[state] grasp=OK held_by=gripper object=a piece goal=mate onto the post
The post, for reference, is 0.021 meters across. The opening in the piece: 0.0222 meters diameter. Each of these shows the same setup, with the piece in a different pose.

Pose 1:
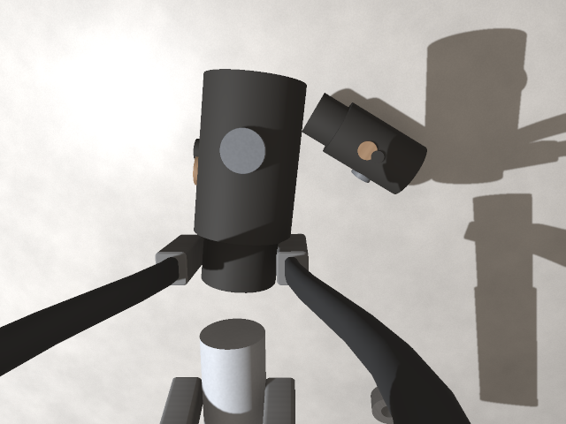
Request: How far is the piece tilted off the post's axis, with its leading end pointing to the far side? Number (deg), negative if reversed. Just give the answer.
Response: 1
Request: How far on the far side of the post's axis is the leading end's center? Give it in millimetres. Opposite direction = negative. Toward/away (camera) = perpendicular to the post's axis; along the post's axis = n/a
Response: 16.6
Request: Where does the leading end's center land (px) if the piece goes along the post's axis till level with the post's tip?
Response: [239, 310]

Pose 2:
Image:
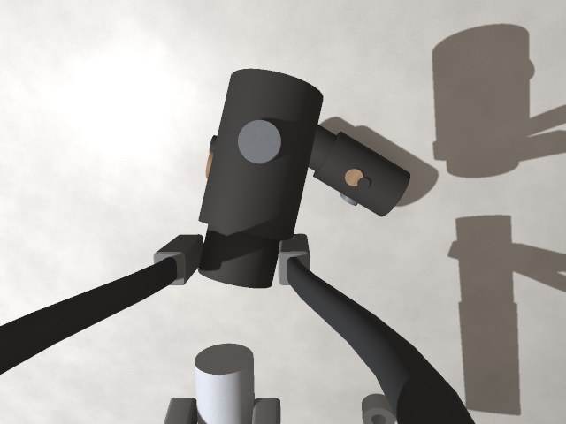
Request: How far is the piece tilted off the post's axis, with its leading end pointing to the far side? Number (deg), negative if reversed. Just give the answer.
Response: -8
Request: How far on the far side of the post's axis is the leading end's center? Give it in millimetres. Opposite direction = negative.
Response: 2.1
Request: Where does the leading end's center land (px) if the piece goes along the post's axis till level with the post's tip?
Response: [237, 353]

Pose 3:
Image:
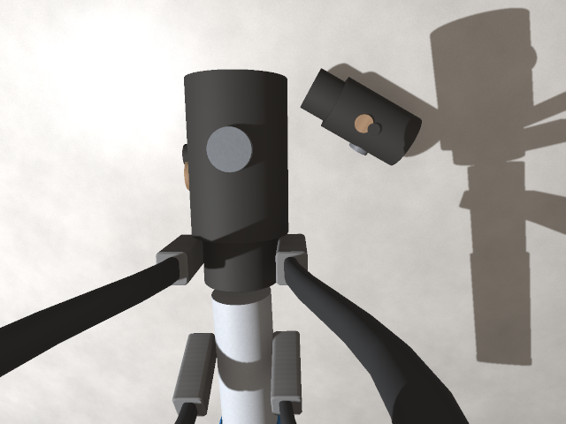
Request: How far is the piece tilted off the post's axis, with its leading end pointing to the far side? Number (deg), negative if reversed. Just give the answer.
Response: -3
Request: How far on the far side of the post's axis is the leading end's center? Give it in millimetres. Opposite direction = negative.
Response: 3.3
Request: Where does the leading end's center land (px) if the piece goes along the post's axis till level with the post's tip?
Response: [242, 287]

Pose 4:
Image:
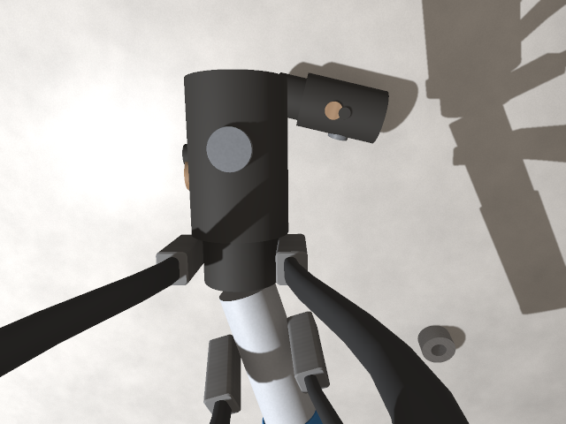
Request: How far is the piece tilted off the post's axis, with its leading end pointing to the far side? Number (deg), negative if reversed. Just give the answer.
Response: 4
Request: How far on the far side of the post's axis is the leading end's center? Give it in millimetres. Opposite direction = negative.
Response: -1.7
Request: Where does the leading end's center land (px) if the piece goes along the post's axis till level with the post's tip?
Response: [245, 289]

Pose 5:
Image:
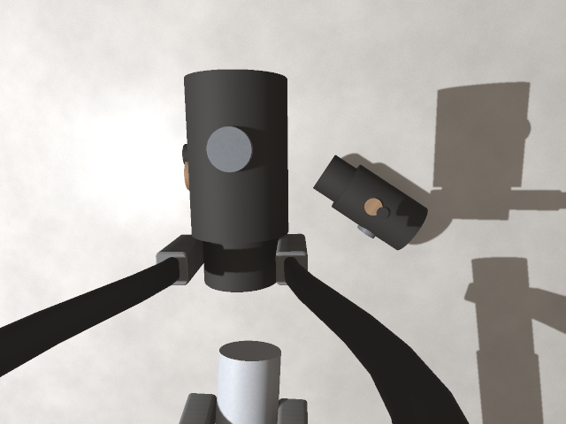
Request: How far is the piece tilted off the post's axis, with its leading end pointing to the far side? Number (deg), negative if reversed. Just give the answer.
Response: 11
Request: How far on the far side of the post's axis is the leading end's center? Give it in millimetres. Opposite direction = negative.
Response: 7.3
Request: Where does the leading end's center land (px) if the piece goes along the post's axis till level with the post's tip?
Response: [238, 343]

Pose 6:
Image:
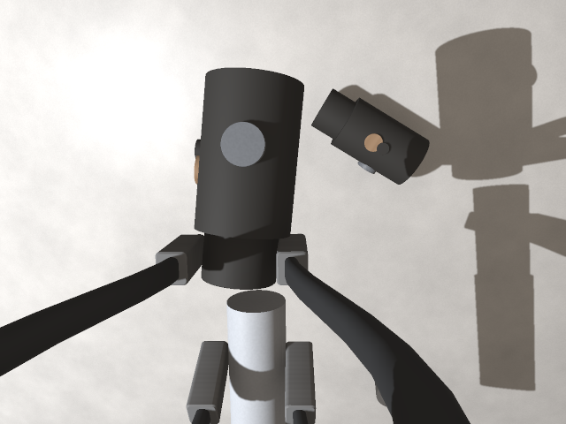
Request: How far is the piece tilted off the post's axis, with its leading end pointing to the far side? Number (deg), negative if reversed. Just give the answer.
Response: -4
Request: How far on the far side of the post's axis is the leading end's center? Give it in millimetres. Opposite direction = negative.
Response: 1.9
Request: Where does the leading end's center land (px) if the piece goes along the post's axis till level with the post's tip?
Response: [239, 299]
